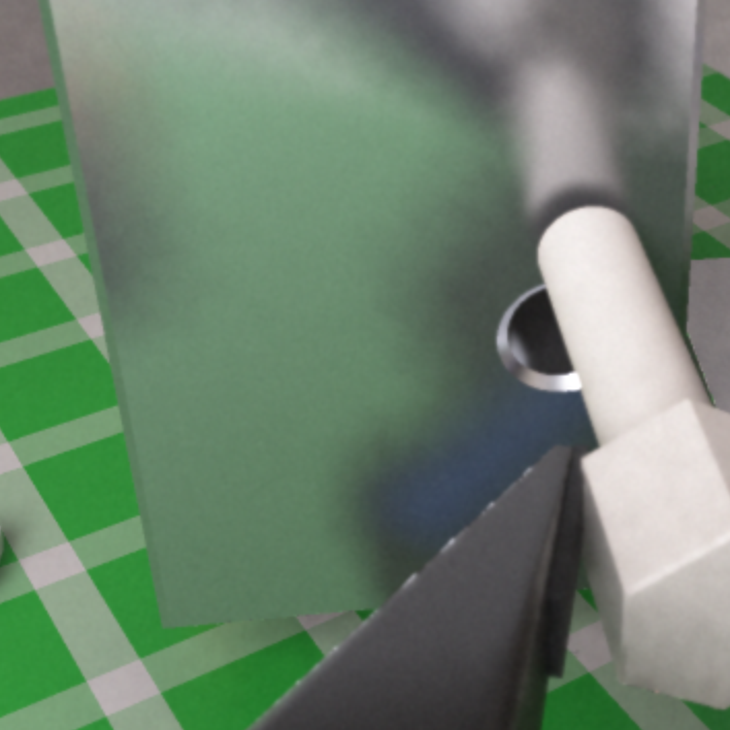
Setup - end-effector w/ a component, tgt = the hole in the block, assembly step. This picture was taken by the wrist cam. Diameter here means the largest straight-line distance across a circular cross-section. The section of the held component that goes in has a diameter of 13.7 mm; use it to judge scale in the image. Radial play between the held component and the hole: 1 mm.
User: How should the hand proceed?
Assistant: Tilt the component's rear end 3° to the left and 2° toward the viewer, pivoting on its tip. Move the component 6 mm to the left and 15 mm away from the viewer. Then slide it straight in.
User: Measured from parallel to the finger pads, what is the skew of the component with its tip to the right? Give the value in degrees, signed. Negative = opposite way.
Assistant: -17
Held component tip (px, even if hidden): (585, 245)
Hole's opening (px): (563, 337)
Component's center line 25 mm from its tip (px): (627, 353)
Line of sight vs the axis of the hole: 35°
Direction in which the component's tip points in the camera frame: [-0.22, -0.58, 0.78]
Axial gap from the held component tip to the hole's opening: 1 mm
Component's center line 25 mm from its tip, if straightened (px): (614, 350)
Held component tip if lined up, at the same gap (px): (564, 343)
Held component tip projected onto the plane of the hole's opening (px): (584, 239)
